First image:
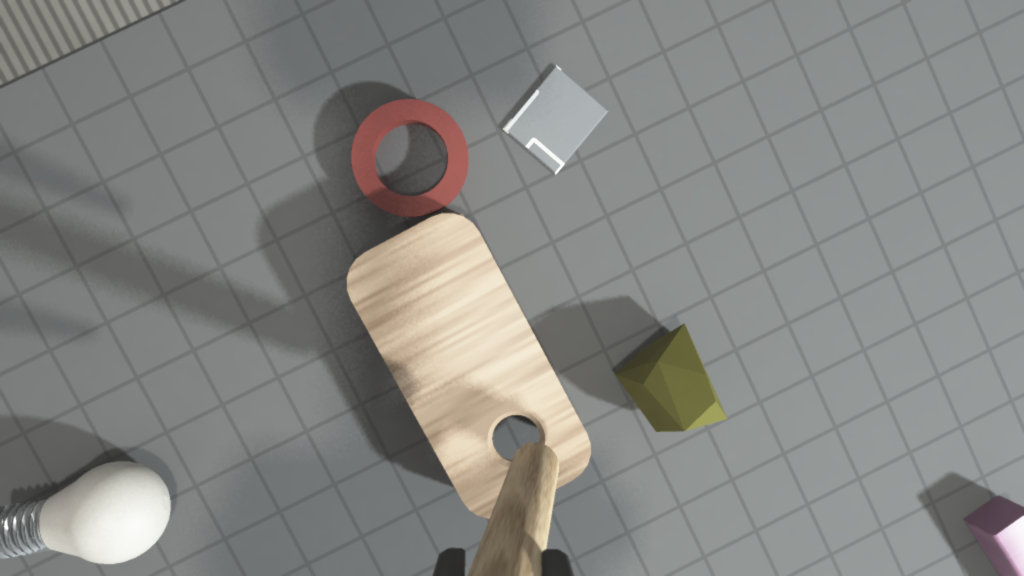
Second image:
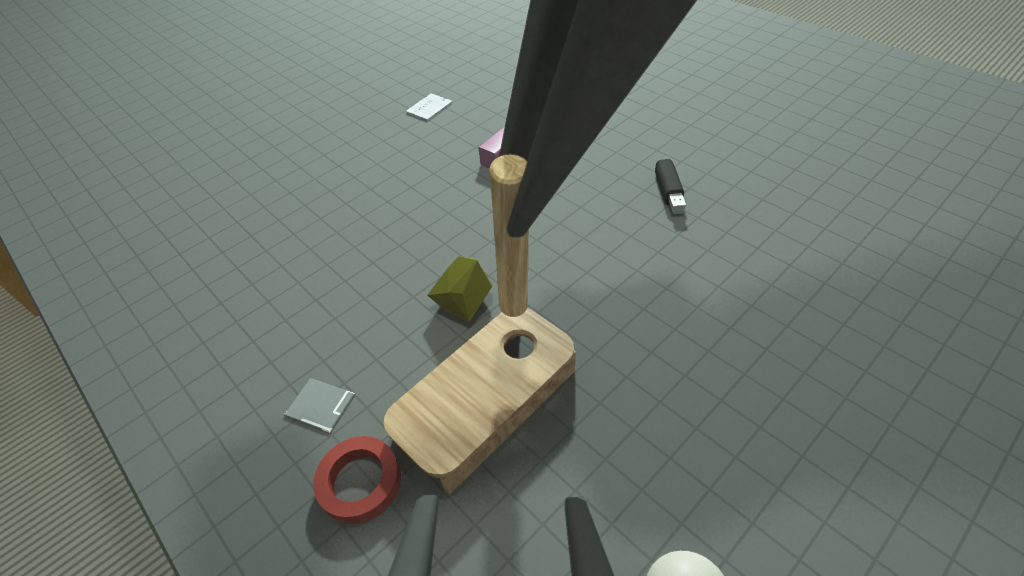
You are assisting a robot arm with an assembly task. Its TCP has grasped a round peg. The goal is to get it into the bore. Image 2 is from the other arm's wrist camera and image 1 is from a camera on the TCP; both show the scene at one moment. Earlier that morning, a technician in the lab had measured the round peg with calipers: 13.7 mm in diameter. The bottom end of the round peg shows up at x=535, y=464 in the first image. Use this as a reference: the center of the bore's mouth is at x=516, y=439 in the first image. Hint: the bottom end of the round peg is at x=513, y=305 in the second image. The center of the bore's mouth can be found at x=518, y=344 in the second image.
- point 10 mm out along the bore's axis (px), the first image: x=518, y=448
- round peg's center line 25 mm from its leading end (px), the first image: x=527, y=493
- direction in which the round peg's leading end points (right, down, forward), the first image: [0.11, -0.06, 0.99]
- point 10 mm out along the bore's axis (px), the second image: x=517, y=332
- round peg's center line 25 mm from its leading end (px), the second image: x=512, y=277
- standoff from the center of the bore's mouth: 26 mm
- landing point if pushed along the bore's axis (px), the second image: x=516, y=338
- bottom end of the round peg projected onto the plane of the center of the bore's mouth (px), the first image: x=528, y=440
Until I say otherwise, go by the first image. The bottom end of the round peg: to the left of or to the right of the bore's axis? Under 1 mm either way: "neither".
right
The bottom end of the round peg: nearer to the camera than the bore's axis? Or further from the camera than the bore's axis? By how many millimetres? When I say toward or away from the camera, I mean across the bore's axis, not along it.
1 mm further
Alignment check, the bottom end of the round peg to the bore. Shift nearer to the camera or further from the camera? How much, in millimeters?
1 mm nearer
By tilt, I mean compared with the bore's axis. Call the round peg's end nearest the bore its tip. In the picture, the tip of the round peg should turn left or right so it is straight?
left
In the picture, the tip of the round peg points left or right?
right
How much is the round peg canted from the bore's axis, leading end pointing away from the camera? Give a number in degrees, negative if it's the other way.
3
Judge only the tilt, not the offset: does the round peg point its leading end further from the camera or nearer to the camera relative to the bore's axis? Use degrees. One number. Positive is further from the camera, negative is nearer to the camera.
3
